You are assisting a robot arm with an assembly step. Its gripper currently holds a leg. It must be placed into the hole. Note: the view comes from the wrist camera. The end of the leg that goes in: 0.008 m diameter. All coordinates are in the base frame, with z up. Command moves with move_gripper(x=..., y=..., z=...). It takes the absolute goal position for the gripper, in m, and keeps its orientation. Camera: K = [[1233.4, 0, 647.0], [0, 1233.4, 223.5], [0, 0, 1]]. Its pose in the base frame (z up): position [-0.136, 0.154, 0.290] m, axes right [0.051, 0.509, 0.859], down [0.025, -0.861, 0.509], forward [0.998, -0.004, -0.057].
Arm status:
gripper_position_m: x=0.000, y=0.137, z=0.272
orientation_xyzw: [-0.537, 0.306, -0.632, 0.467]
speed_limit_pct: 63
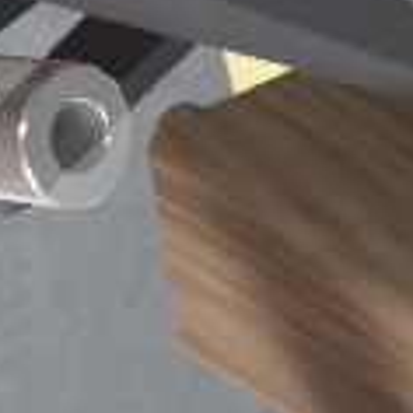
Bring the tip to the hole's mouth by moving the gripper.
move_gripper(x=0.000, y=0.130, z=0.262)

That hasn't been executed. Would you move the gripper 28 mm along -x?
move_gripper(x=-0.028, y=0.137, z=0.272)
